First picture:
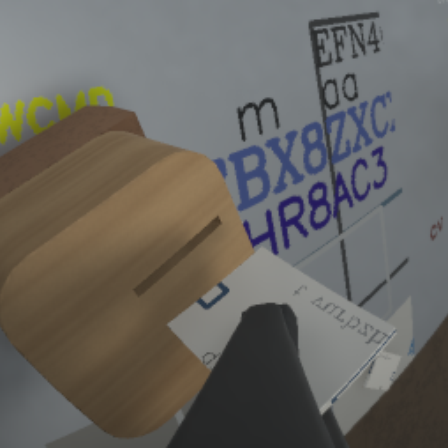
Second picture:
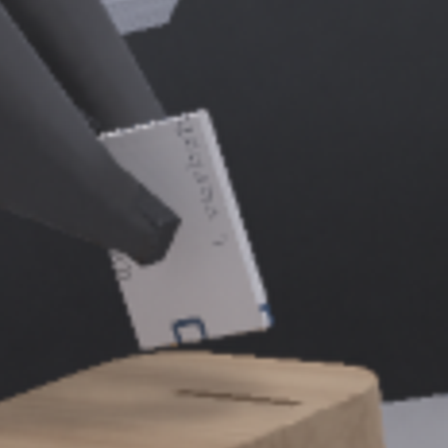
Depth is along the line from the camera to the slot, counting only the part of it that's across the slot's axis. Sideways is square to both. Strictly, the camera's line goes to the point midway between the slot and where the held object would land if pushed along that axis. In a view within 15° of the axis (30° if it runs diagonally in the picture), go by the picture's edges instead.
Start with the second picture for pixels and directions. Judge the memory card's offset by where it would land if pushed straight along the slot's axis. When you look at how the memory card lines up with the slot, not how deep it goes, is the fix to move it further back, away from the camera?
Yes

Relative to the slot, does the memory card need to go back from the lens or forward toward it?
Back from the lens, 2.1 mm.

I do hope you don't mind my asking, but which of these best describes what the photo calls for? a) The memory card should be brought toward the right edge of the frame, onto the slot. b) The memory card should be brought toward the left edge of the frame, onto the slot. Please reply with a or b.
a

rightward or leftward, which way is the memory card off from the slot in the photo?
leftward

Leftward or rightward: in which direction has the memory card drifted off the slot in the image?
Leftward

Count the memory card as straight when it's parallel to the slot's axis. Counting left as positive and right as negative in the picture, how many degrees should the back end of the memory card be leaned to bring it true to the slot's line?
-10°

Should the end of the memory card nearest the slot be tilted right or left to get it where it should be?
left

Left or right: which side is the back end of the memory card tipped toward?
Left

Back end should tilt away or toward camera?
toward
